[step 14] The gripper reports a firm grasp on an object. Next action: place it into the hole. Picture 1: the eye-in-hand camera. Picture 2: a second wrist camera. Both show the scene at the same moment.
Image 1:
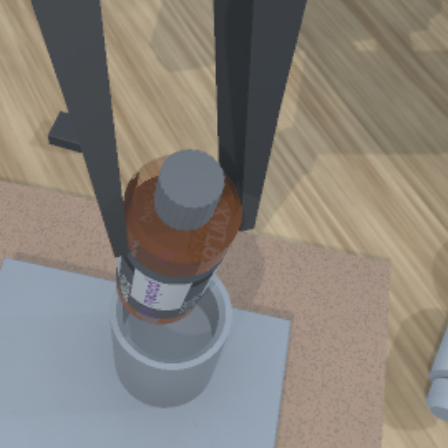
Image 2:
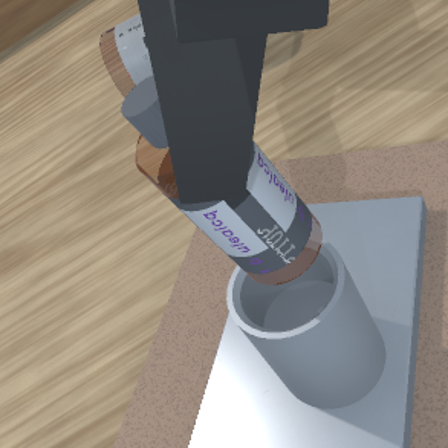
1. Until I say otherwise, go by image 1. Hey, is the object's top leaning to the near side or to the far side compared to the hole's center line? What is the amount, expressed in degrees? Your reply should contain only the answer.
near side, 7°

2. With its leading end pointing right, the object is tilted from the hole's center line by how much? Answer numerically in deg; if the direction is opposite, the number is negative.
-4

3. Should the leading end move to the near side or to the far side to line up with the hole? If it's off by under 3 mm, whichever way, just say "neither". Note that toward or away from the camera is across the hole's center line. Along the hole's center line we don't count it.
near side

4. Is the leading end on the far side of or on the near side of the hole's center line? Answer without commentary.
far side
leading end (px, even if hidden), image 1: [158, 283]
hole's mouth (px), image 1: [171, 310]
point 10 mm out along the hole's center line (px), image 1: [172, 297]
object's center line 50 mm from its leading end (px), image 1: [179, 219]
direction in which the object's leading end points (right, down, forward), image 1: [-0.09, 0.36, 0.93]
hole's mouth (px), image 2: [283, 282]
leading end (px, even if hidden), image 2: [284, 249]
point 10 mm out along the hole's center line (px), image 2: [271, 264]
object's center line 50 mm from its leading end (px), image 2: [193, 150]
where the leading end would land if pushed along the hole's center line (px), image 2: [296, 268]
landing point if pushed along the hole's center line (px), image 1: [157, 297]

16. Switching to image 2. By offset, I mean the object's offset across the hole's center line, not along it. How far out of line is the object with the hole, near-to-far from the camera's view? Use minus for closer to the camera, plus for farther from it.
+2 mm

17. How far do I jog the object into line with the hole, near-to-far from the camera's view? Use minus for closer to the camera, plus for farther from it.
-2 mm

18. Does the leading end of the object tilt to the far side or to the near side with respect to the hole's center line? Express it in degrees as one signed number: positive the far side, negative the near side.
0
